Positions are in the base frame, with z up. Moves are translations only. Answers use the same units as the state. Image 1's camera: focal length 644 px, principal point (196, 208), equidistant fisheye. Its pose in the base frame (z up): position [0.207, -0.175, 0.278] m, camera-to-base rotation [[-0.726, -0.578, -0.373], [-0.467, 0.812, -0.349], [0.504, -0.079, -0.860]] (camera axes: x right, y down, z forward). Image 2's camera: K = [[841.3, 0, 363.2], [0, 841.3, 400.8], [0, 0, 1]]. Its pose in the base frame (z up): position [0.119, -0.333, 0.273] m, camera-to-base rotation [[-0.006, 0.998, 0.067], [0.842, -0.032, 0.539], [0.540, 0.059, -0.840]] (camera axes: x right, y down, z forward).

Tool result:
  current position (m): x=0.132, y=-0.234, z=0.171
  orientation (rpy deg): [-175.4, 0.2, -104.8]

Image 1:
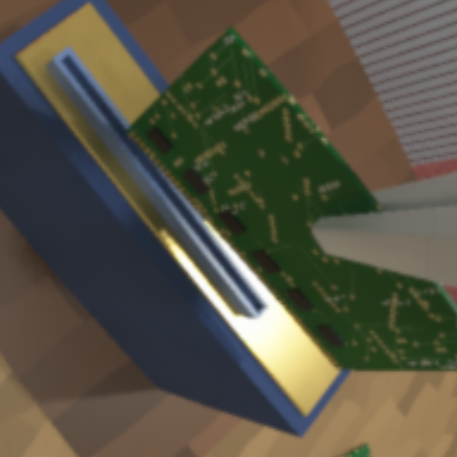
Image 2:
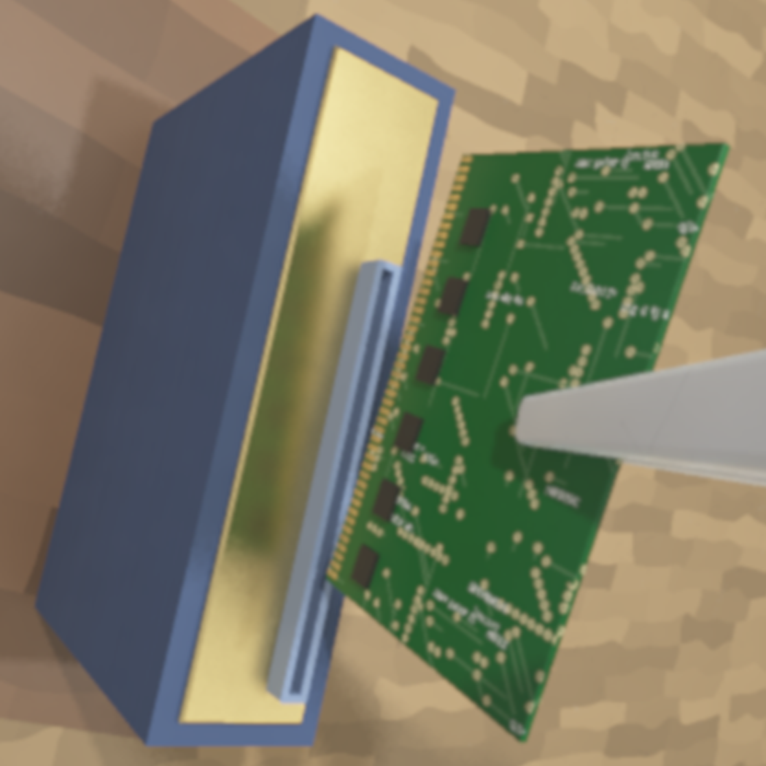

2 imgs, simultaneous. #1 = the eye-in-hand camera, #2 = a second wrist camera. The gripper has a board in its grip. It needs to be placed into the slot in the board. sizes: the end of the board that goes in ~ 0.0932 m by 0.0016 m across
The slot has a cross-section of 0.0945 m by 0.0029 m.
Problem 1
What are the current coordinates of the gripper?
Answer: x=0.132, y=-0.234, z=0.171
